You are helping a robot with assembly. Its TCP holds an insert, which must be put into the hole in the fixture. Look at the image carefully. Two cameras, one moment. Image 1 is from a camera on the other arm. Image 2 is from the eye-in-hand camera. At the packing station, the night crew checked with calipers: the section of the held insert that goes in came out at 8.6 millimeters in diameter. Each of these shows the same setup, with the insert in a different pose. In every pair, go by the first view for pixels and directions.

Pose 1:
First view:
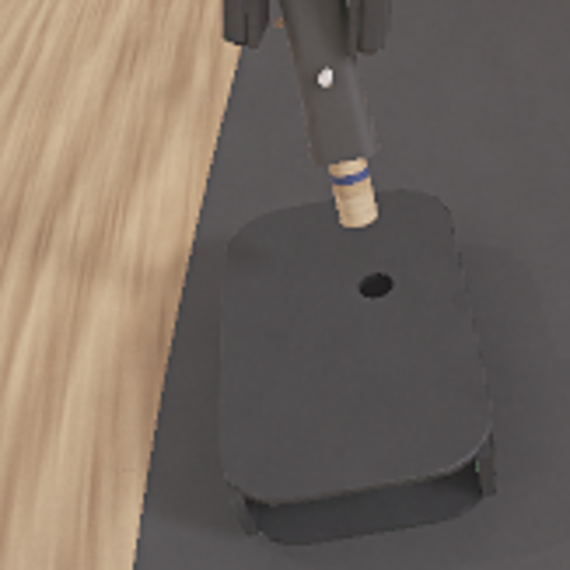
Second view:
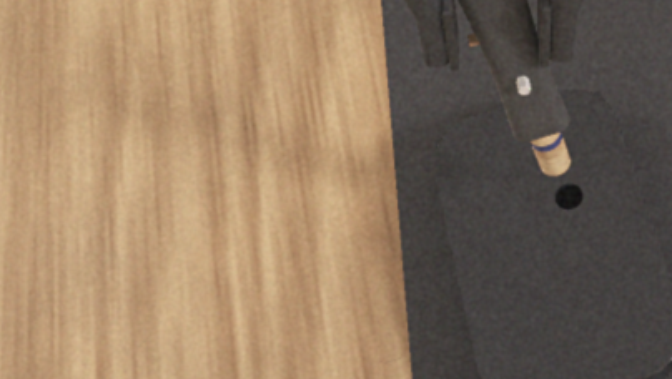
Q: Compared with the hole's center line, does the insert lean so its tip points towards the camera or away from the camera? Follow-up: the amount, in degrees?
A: Towards, 15°
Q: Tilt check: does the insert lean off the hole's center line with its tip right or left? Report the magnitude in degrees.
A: Right, 2°
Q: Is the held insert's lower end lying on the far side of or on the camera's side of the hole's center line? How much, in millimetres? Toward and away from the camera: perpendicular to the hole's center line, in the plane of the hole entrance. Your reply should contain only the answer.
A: Far side, 1.3 mm
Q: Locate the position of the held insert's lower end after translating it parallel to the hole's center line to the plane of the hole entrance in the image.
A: [372, 282]

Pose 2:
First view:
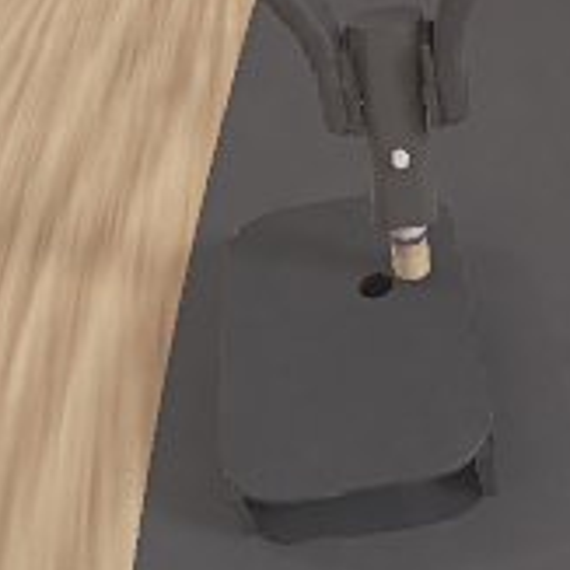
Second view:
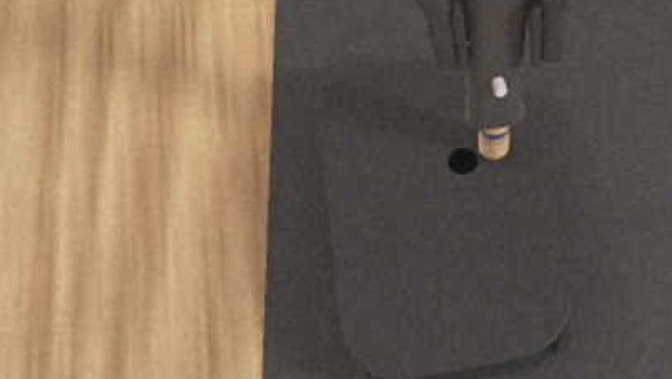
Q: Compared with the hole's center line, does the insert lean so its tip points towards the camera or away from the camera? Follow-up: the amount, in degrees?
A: Towards, 1°
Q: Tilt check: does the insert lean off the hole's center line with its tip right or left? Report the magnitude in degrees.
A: Left, 2°
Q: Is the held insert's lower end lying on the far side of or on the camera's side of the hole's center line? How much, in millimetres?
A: Far side, 2.0 mm
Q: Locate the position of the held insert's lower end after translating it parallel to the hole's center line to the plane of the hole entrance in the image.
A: [412, 273]

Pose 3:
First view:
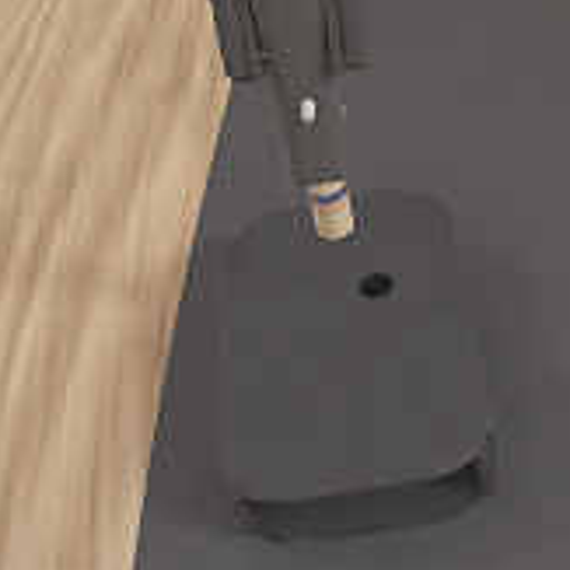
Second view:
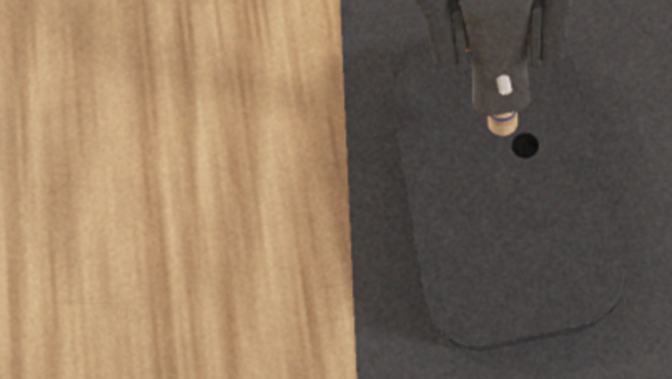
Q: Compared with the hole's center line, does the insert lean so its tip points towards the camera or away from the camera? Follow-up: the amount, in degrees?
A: 0°
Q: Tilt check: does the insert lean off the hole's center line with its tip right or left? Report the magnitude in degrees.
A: 0°
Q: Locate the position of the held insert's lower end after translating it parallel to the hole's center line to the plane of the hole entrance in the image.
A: [348, 287]

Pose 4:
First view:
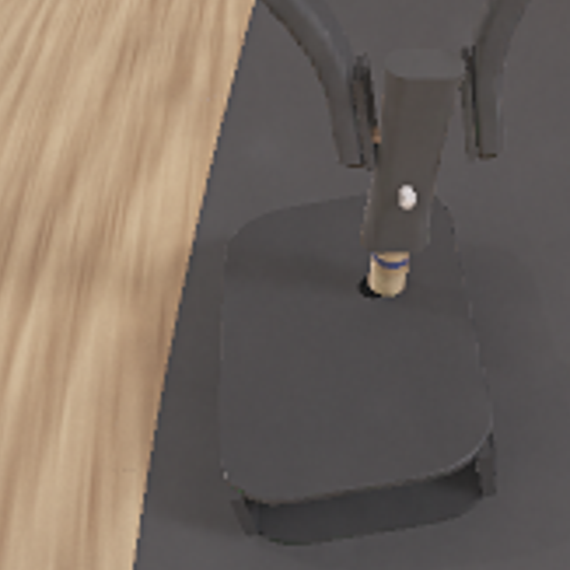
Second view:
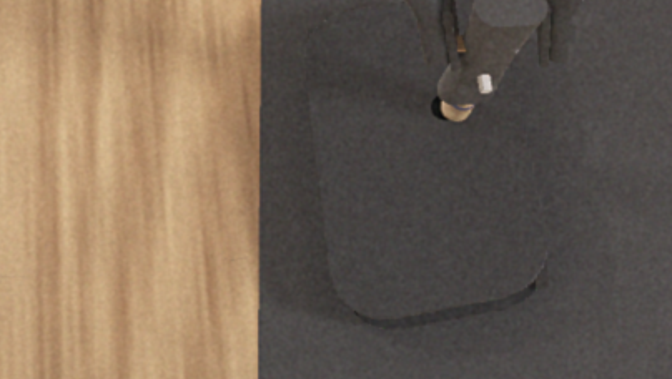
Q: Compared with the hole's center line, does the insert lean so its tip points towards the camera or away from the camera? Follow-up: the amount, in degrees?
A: Away, 11°
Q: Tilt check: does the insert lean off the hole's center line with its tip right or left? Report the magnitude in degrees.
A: Left, 12°
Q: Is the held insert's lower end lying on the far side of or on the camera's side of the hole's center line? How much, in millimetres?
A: Camera's side, 1.9 mm
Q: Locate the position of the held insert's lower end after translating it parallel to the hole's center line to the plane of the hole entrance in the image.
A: [387, 288]

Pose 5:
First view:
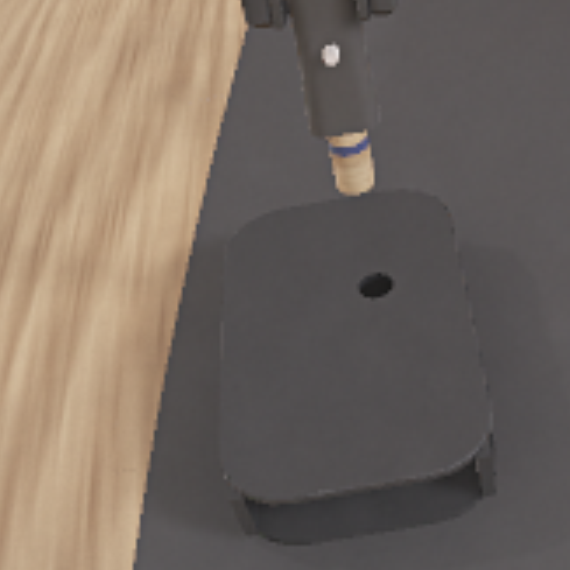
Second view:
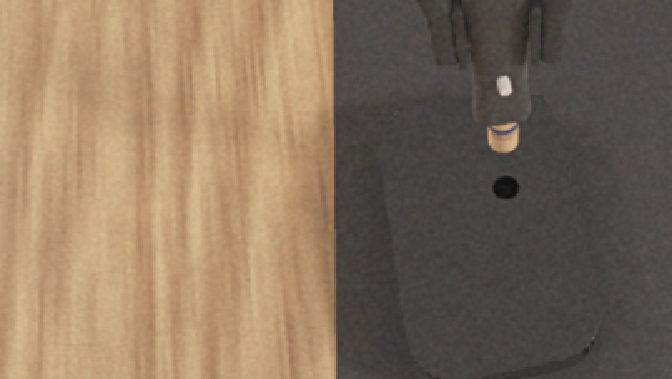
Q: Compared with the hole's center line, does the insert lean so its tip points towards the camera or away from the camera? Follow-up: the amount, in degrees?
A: 0°
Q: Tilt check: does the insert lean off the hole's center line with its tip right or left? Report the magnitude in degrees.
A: 0°
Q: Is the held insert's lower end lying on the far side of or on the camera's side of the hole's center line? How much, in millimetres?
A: 0.0 mm
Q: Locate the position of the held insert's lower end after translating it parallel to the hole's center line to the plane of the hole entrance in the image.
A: [375, 285]
